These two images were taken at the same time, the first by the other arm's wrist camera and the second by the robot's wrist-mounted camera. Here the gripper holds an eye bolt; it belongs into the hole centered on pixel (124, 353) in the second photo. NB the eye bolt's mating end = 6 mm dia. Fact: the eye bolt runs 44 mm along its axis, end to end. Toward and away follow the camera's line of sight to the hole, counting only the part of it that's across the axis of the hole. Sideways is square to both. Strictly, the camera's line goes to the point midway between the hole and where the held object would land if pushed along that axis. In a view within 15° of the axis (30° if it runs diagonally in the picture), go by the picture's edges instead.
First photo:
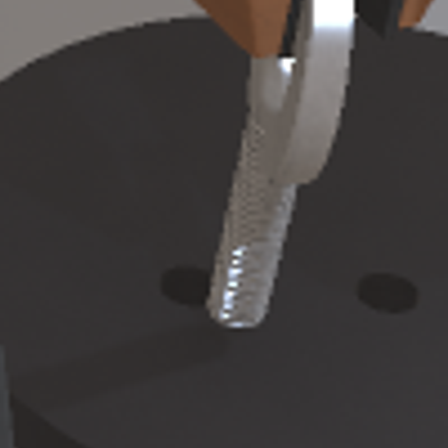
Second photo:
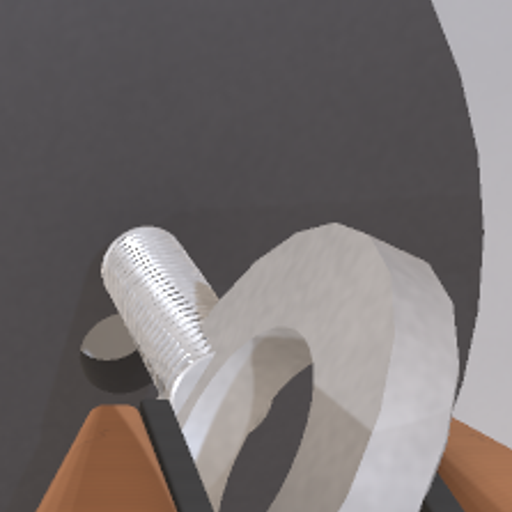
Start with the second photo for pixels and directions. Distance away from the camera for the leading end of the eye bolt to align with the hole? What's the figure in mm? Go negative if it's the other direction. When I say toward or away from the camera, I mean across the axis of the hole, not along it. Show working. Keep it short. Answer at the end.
The second photo: leading end at [142, 265], hole at [124, 353]
The first photo: leading end at [236, 309], hole at [190, 286]
Let g be the gap along the axis, d the offset away from the second photo's camera, and s the offset to the right in the second photo
s ≈ 3.8 mm
In the second photo it looks -5.3 mm out along the axis: 0.45 g + 0.89 d - 0.04 s = -5.3
In the first photo it looks -1.6 mm out along the axis: 0.8 g + 0.27 d - 0.54 s = -1.6
Solving: g = 3.0 mm, d = -7.3 mm
Answer: +7.3

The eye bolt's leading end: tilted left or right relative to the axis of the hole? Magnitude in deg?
1° left

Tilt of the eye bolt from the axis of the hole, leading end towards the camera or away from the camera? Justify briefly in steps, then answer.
Leading end at [142, 265]
30 mm back along its center line: [253, 451]
If it were straight, that would be at [245, 471]
The difference has a component of 14.7 px towards the camera
At about 16.29 px/mm, that's 14.7 / 16.29 = 0.9 mm
Its back end leans asin(0.9 / 30) = 2° that way, so its leading end points away from the camera
Answer: Away
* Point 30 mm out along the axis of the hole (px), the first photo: [238, 33]
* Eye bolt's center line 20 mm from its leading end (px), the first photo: [273, 147]
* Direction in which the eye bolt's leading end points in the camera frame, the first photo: [-0.03, 0.68, 0.73]
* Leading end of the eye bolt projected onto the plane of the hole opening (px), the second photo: [135, 250]
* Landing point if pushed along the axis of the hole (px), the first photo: [231, 332]

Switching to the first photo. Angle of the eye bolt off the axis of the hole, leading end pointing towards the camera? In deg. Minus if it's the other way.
-2

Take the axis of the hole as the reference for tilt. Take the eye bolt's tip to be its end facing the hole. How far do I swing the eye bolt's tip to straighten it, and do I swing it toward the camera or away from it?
2°, toward the camera

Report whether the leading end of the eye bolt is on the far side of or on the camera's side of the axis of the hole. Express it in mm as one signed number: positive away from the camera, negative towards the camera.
-6.5

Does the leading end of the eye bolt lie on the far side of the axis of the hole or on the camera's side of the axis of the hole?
Camera's side
